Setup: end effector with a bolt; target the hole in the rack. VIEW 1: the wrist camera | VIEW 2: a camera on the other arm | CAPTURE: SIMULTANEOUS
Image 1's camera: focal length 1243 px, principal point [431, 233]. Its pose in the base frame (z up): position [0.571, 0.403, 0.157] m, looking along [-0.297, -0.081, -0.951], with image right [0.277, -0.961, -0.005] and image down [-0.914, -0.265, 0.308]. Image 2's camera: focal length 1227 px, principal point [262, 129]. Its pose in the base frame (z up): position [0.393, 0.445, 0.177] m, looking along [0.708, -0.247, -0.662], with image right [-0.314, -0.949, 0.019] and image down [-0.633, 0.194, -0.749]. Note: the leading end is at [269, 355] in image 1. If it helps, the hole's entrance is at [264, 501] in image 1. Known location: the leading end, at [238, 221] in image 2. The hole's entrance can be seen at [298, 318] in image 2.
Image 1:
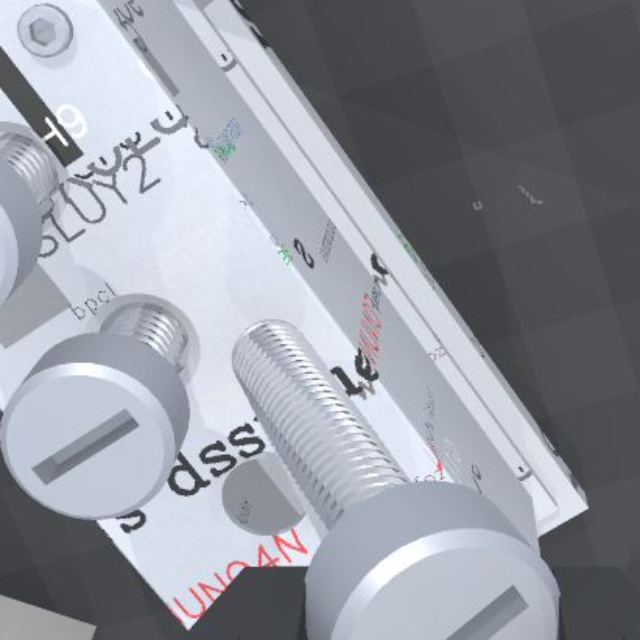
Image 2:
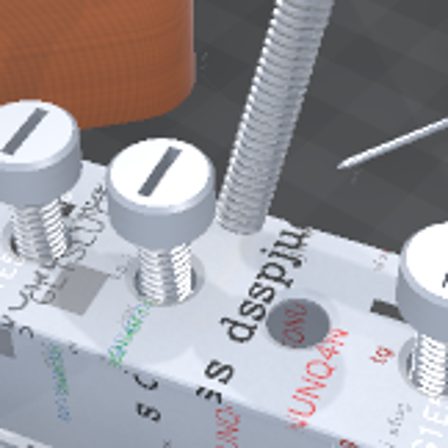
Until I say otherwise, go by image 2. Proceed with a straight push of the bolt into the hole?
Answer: Not yet. Swing the bolt's back end 14° left and 14° to the near side, pivoting on its leading end. Shift the bolt 9 mm right and 16 mm to the near side. Then slide it straight in.
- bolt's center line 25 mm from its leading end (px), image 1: [332, 456]
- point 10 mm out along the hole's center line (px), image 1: [250, 553]
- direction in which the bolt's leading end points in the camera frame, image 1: [-0.32, -0.24, 0.92]
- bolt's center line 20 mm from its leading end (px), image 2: [272, 108]
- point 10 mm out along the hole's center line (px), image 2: [301, 272]
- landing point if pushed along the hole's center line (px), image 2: [238, 236]
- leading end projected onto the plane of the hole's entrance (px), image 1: [273, 342]

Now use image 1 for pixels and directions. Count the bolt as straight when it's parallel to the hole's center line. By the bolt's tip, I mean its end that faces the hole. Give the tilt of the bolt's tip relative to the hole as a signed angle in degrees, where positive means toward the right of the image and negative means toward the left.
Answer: -17°

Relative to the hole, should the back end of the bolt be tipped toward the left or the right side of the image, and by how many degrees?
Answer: Toward the left side, 17 degrees
